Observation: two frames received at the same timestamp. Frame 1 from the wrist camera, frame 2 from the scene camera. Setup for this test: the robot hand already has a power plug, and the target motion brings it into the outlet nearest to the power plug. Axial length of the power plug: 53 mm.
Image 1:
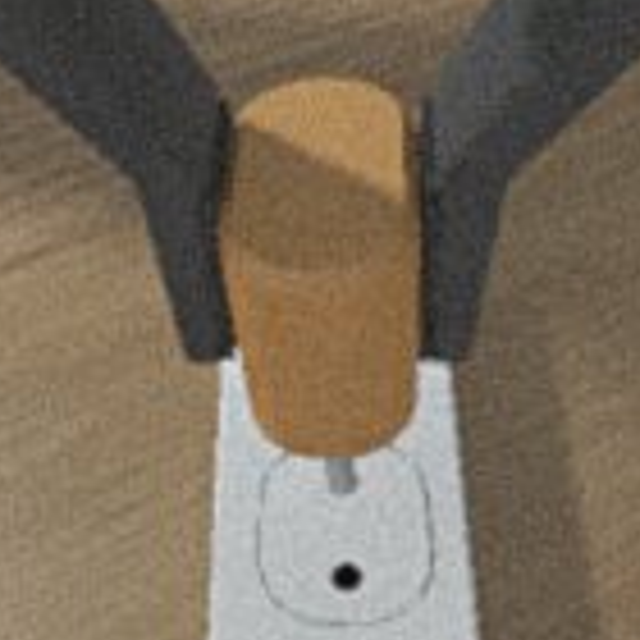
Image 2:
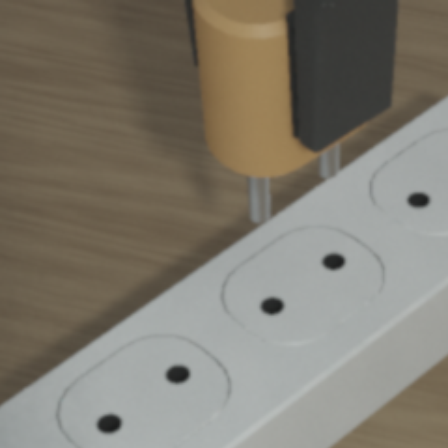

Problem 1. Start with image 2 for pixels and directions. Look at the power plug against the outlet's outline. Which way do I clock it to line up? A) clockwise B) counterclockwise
B

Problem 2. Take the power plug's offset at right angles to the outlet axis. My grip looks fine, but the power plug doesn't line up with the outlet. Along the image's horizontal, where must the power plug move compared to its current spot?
To the right of it.
